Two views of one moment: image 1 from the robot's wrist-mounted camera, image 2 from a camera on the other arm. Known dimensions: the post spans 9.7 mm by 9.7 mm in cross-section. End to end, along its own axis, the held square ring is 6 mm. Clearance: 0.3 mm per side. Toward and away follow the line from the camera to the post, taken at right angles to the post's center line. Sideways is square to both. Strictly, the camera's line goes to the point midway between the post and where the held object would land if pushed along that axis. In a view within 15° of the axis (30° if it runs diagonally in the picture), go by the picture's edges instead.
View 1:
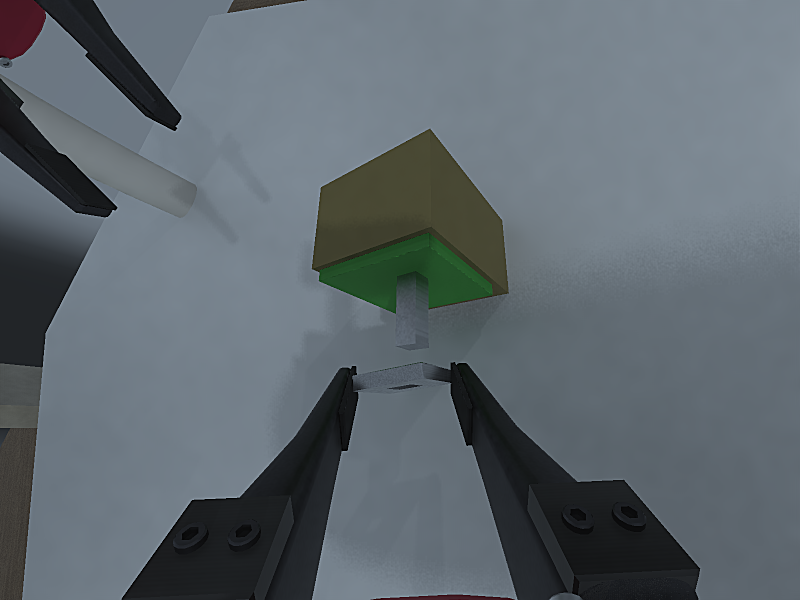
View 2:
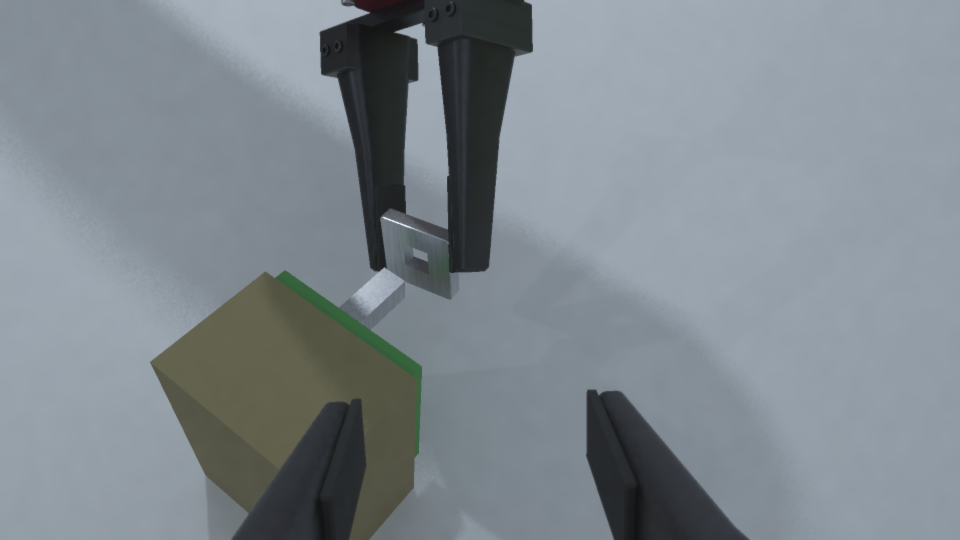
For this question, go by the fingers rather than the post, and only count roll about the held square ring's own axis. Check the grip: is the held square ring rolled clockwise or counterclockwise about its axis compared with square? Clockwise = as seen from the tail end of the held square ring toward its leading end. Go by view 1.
counterclockwise
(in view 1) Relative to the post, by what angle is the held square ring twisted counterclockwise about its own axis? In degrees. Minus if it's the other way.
-8.5
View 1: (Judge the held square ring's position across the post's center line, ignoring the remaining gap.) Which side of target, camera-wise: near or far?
Near.
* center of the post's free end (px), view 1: [412, 347]
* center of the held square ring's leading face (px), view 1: [403, 372]
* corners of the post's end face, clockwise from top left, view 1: [395, 346], [415, 343], [428, 347], [409, 350]
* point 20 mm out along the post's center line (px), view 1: [411, 398]
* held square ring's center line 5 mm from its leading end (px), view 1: [404, 385]
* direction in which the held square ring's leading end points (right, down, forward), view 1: [-0.11, -0.94, 0.33]
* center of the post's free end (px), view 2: [394, 282]
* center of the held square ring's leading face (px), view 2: [416, 259]
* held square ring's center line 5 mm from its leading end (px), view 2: [423, 251]
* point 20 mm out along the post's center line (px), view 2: [429, 250]
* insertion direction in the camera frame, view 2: [-0.59, 0.59, -0.55]
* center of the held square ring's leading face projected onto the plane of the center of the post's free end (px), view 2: [397, 276]
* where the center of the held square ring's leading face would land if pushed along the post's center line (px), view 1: [403, 345]
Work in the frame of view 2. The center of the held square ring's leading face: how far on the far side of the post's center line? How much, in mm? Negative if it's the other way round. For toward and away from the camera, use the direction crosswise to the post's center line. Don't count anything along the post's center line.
-4
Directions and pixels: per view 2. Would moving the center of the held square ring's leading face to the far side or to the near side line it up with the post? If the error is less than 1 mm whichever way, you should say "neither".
far side
